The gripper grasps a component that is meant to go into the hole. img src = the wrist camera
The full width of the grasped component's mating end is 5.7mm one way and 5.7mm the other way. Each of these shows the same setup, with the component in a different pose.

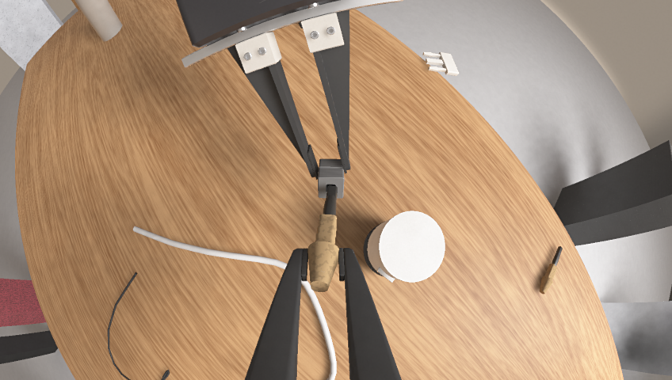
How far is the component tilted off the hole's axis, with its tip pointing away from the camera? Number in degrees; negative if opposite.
0
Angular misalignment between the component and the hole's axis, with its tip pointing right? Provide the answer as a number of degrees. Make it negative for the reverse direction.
+5
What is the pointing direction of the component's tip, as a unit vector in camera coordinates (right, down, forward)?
[0.07, -0.59, 0.81]

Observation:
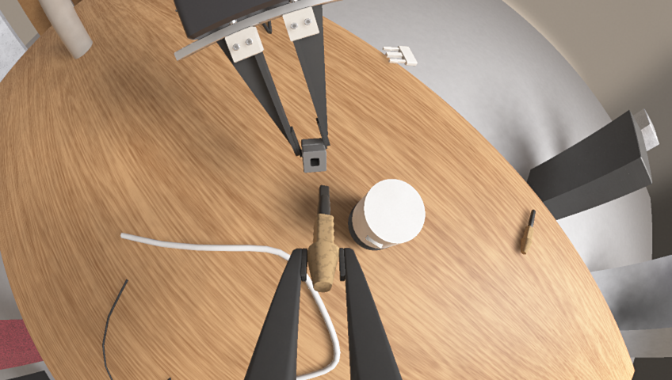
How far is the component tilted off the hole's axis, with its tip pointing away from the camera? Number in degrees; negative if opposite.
-1
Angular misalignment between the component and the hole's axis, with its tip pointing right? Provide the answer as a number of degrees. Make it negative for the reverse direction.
+8
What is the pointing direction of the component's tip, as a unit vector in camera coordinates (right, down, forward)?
[-0.03, -0.60, 0.80]

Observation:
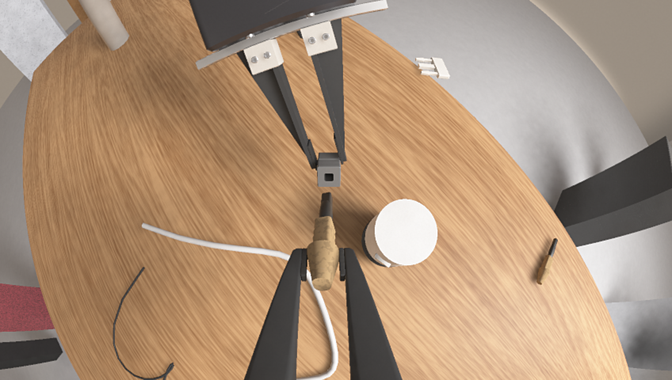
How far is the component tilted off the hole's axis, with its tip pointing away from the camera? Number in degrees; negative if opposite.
+3
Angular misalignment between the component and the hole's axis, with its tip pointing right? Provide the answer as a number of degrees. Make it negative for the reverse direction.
+1
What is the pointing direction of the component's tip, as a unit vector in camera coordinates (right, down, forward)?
[0.01, -0.51, 0.86]

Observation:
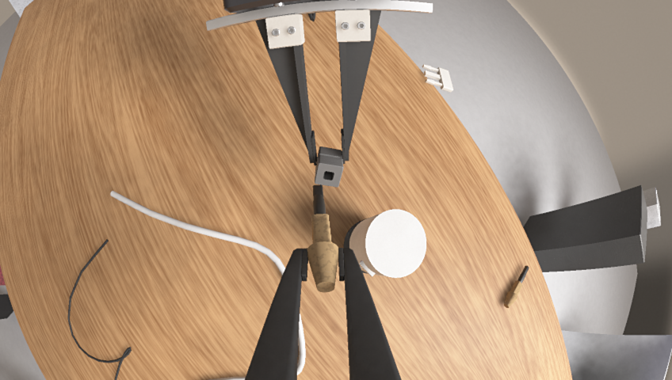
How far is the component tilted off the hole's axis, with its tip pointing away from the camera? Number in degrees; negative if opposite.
0
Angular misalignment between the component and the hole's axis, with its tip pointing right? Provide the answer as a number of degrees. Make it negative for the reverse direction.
-4
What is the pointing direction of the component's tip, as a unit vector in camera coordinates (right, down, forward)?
[-0.10, -0.60, 0.79]

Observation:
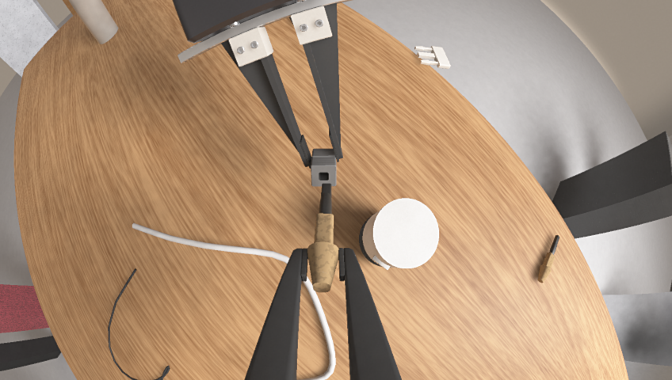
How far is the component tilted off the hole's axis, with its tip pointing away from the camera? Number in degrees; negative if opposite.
-2
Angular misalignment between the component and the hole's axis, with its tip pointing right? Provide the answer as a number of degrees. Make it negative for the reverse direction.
+2
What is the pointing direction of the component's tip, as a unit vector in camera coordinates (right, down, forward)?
[0.01, -0.62, 0.78]

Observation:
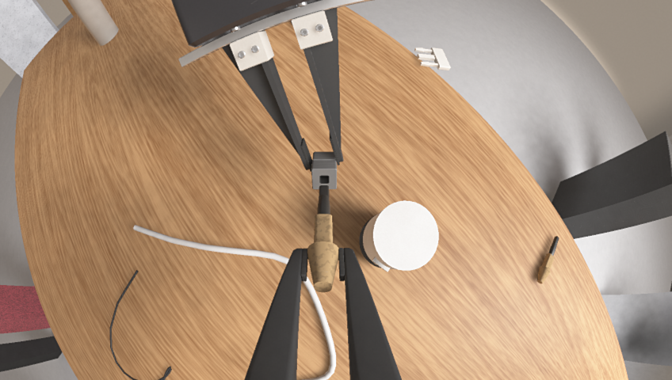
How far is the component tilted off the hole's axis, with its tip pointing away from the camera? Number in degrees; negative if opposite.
0
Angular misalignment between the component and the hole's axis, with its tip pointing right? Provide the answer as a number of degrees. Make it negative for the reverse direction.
0
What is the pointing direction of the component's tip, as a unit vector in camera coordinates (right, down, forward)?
[-0.03, -0.60, 0.80]

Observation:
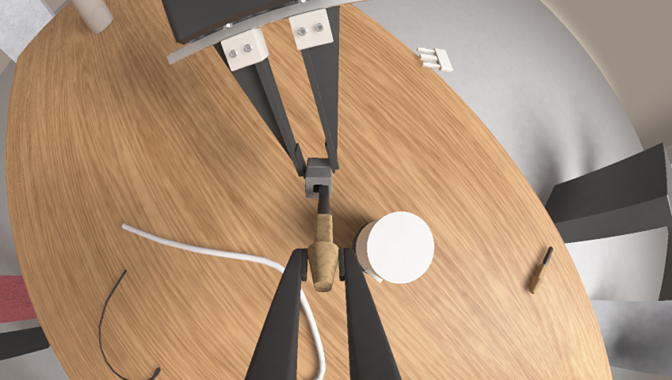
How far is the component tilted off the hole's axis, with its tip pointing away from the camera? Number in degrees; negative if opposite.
+2
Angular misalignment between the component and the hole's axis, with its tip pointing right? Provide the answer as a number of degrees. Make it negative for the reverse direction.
0
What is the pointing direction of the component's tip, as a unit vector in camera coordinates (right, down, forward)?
[-0.03, -0.60, 0.80]

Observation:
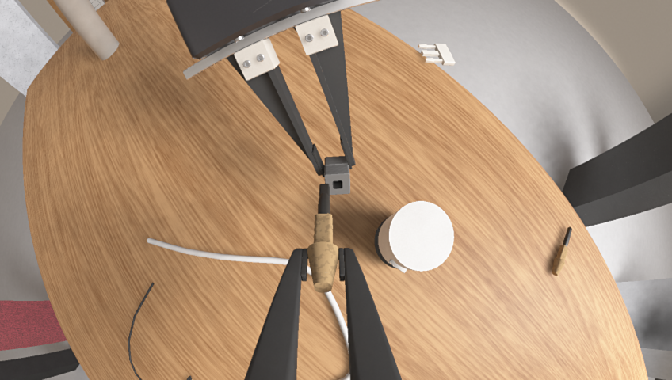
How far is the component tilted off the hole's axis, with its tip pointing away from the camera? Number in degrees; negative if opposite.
-2
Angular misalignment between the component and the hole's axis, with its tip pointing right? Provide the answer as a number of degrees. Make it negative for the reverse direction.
0
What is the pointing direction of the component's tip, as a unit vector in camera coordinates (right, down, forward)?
[-0.02, -0.62, 0.79]
